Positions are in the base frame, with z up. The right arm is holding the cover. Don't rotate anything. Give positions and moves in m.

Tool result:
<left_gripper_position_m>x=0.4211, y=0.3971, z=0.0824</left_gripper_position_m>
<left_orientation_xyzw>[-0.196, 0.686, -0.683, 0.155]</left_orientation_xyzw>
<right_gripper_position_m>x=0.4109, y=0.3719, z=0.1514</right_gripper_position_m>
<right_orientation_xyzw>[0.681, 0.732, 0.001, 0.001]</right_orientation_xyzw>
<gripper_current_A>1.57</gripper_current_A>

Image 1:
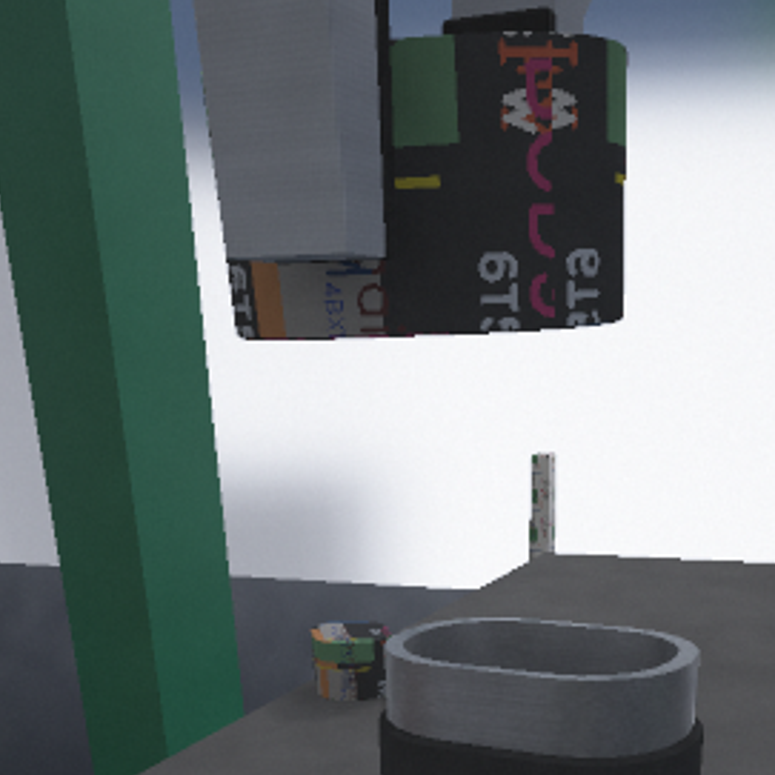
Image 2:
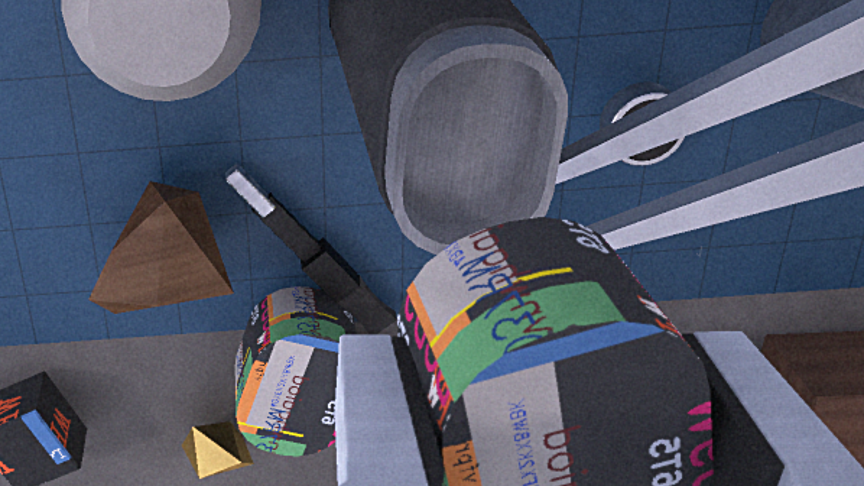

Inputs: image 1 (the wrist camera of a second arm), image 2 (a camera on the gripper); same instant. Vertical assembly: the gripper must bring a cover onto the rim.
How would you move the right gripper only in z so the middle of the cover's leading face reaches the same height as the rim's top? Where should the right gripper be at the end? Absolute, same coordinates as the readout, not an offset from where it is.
x=0.4109, y=0.3719, z=0.1166

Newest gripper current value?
1.57 A
